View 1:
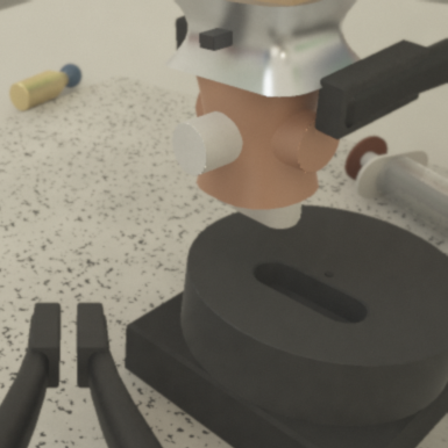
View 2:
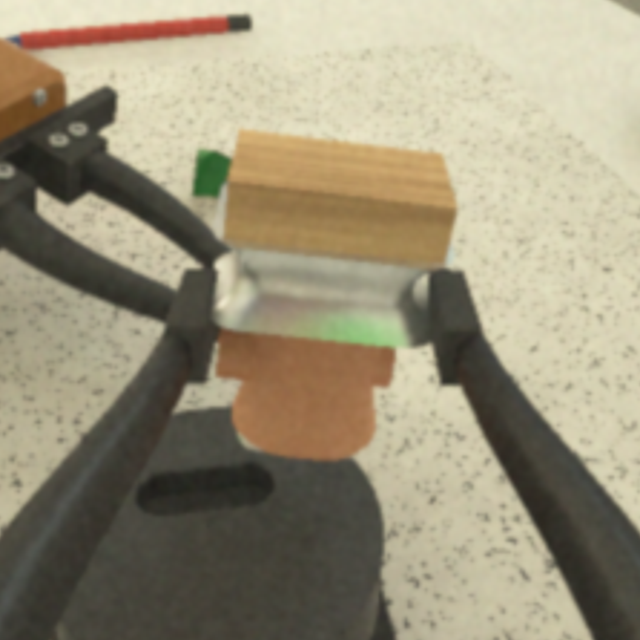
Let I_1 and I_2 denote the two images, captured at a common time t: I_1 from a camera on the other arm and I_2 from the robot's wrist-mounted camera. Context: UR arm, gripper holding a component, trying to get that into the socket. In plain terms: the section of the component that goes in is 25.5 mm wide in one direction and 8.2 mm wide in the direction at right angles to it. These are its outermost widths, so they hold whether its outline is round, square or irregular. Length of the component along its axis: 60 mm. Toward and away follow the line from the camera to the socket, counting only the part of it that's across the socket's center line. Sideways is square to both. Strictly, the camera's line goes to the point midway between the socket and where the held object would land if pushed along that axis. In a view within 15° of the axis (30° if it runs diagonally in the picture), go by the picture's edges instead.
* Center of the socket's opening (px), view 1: (308, 289)
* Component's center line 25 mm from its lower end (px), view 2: (316, 339)
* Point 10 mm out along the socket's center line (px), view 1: (317, 254)
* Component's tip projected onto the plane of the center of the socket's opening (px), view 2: (299, 485)
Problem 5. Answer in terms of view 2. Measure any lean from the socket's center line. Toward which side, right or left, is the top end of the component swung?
right
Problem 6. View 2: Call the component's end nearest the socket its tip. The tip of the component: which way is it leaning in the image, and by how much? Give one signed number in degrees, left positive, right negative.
5.6°
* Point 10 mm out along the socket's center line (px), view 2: (203, 454)
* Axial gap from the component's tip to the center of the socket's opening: 13.0 mm
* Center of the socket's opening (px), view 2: (205, 488)
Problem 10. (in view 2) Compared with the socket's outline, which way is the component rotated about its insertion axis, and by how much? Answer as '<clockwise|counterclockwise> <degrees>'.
clockwise 10.9
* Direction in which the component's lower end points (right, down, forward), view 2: [-0.13, 0.86, 0.49]
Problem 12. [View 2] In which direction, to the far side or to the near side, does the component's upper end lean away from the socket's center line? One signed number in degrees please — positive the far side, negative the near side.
3.6
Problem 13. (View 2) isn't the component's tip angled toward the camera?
yes
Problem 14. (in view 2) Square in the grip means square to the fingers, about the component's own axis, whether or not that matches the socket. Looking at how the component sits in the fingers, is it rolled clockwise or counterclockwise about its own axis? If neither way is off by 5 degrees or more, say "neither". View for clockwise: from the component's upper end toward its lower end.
neither
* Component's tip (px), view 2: (300, 441)
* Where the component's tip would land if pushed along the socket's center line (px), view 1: (247, 252)
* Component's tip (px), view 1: (254, 208)
